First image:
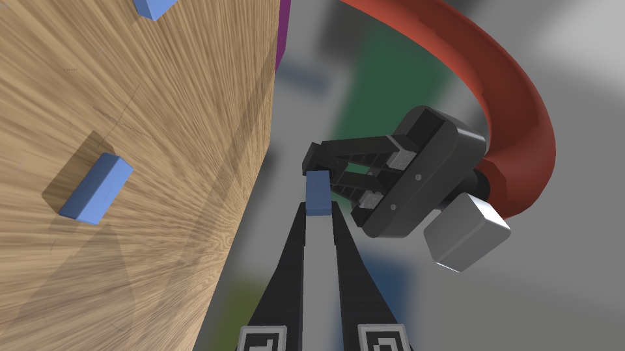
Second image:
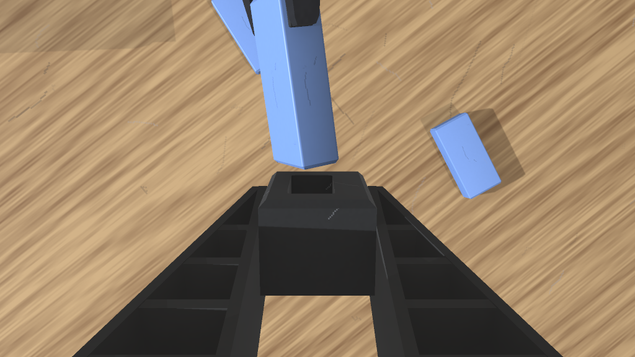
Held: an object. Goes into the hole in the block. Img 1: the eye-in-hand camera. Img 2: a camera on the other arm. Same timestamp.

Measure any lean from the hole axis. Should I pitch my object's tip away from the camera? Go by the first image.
Yes.
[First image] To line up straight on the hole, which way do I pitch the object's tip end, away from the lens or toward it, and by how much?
Away from the lens, 6°
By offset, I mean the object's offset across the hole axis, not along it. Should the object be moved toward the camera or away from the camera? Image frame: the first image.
away from the camera
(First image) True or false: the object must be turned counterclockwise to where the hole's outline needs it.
False
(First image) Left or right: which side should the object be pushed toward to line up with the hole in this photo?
right
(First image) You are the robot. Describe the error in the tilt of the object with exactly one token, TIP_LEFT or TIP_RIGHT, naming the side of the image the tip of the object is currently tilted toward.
TIP_RIGHT
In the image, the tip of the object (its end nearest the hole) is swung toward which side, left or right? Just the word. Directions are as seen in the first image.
right
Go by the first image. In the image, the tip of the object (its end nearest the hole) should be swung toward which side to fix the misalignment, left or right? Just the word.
left
